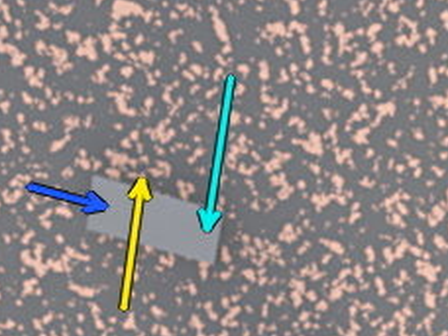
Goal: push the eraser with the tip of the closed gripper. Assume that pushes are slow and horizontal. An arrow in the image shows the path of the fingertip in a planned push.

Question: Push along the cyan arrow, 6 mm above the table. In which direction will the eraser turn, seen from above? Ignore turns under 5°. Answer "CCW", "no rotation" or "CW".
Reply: CW
